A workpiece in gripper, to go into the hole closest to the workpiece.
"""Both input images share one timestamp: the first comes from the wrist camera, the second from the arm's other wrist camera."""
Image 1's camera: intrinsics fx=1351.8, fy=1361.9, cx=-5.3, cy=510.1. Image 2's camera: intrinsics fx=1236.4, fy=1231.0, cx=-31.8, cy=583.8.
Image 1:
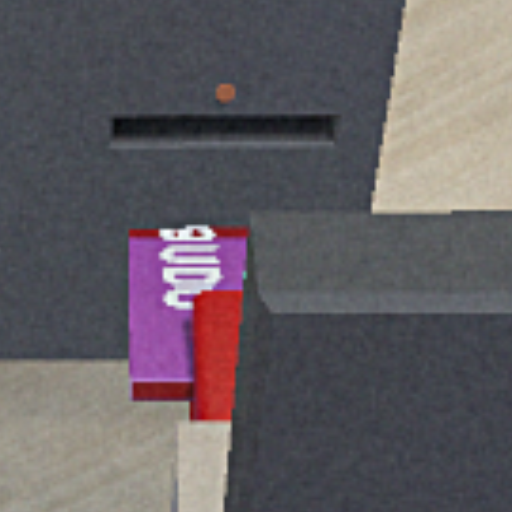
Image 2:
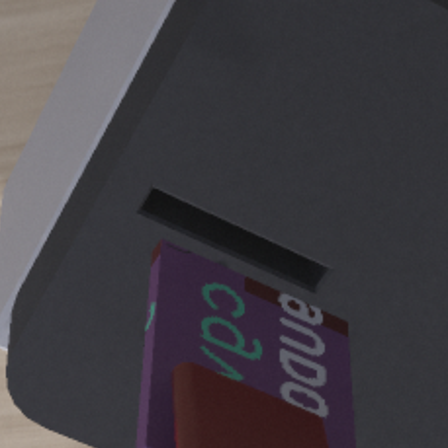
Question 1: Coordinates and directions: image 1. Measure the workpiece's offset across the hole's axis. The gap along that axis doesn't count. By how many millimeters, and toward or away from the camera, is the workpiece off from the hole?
3.3 mm away from the camera.
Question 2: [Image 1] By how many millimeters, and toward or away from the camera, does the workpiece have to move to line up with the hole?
3.3 mm toward the camera.
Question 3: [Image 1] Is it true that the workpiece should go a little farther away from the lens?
No
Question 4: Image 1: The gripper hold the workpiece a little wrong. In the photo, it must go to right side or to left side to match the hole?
Left side
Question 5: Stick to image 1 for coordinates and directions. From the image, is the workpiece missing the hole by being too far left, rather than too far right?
No
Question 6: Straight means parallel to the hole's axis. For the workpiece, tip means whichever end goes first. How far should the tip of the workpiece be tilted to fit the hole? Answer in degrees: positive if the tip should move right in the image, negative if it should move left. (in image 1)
+2°
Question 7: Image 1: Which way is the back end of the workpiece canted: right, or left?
It's canted right.
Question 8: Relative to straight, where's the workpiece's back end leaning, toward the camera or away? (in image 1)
It's leaning toward the camera.
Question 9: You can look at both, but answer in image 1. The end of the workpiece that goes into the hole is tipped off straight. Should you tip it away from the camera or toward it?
toward
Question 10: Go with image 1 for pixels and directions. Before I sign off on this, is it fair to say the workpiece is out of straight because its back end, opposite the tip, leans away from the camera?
No
